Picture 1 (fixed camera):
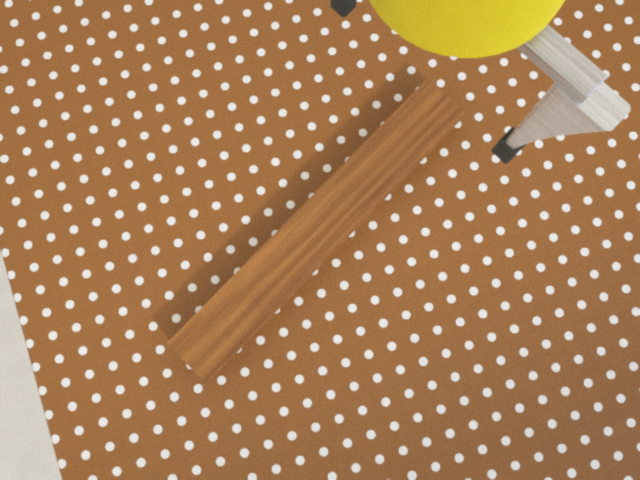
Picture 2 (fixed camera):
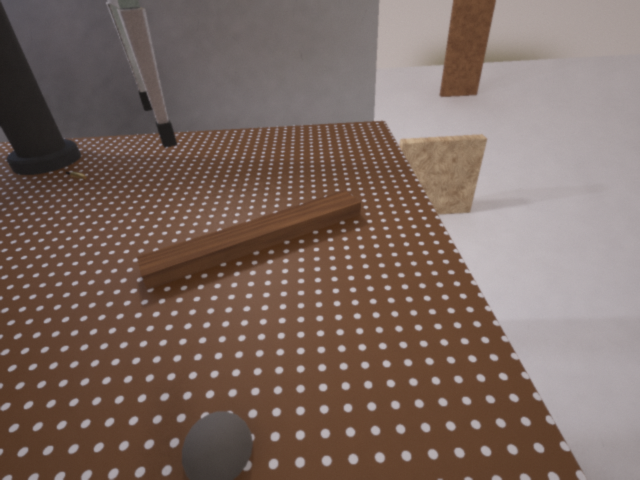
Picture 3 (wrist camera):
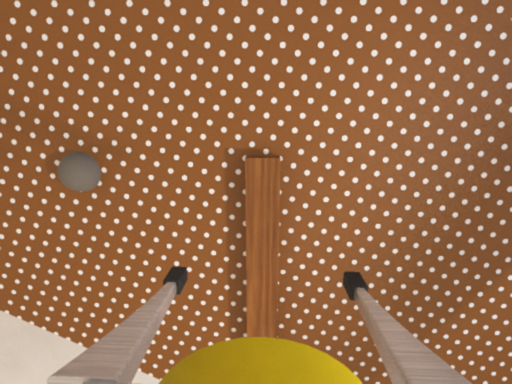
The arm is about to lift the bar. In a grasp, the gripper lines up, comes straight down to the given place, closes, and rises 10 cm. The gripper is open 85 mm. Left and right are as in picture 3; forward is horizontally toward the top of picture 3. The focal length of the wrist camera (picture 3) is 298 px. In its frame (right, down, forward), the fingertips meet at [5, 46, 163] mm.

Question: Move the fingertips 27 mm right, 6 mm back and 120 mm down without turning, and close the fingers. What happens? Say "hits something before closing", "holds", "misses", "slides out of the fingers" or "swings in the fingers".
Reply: hits something before closing

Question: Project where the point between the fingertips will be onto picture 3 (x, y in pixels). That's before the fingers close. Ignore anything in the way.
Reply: [294, 215]
